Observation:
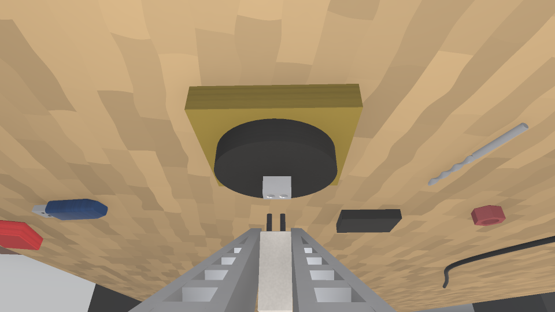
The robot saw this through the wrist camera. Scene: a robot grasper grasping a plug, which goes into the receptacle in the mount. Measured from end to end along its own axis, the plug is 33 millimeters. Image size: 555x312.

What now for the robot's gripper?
It's lined up and straight, so slide it straight in.

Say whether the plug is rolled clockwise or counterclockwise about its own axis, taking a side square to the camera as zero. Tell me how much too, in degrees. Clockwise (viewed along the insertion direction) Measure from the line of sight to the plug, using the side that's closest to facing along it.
2° counterclockwise

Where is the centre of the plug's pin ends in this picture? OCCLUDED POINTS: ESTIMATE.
(276, 214)

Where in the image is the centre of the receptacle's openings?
(277, 196)

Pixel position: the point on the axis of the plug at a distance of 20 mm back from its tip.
(275, 269)

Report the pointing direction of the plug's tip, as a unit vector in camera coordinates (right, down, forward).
[0.00, -0.86, 0.51]

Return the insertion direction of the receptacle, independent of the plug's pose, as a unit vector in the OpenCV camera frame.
[0.01, -0.86, 0.52]

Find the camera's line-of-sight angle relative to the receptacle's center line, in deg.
66

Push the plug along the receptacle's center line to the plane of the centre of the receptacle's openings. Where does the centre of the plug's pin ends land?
(276, 195)
